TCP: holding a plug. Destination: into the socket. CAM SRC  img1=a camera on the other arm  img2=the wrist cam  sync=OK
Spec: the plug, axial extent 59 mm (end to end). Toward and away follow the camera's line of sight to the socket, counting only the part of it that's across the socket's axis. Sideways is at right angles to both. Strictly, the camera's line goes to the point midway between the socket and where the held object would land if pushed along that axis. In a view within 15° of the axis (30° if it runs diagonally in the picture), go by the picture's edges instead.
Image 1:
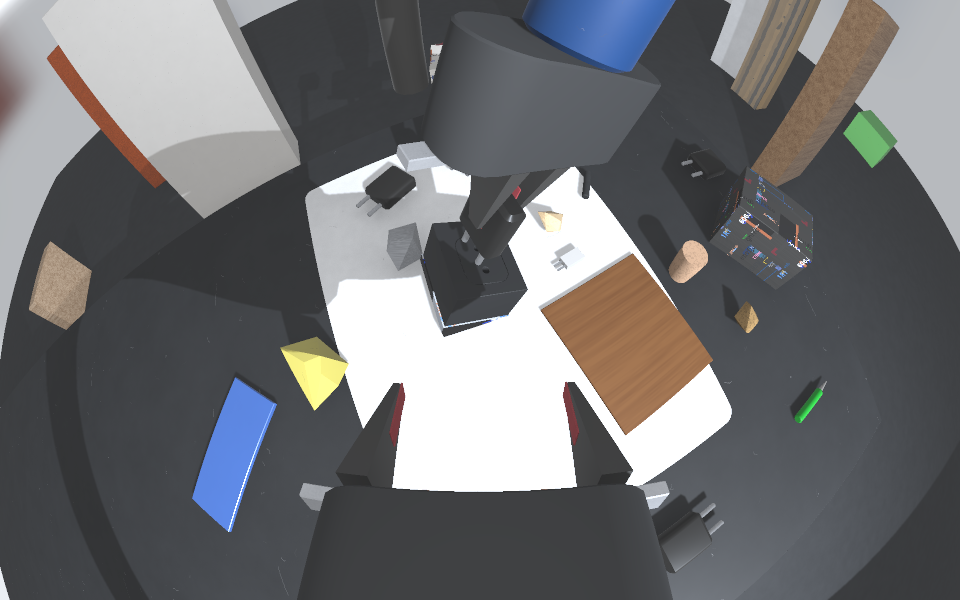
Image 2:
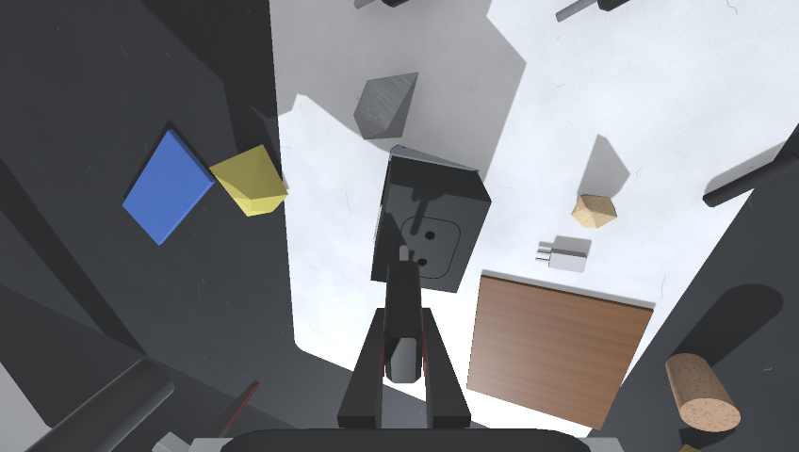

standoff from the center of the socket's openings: 13.0 mm
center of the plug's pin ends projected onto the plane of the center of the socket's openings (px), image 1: (465, 262)
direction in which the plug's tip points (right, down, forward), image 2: [0.02, -0.58, 0.82]
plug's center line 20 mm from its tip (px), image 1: (480, 234)
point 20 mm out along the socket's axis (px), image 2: (428, 271)

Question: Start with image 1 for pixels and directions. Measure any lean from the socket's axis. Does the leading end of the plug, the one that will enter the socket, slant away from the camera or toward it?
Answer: away
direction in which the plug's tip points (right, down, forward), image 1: [-0.31, 0.43, 0.85]
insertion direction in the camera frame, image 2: [0.00, -0.53, 0.85]
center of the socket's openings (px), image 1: (481, 258)
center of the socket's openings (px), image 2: (426, 249)
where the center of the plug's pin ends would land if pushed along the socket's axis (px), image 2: (403, 247)

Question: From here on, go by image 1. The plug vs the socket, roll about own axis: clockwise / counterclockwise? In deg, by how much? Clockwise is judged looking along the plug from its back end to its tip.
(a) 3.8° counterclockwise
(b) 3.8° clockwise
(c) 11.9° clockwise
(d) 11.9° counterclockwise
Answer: d

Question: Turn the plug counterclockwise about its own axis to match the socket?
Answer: no
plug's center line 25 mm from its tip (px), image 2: (403, 296)
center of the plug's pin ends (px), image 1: (471, 251)
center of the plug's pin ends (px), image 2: (404, 261)

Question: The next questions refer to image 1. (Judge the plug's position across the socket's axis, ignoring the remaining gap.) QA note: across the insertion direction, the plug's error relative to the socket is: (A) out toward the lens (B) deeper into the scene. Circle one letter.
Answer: A

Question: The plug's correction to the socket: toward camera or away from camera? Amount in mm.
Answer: Away from camera, 9.0 mm.
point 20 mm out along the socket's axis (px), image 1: (490, 241)
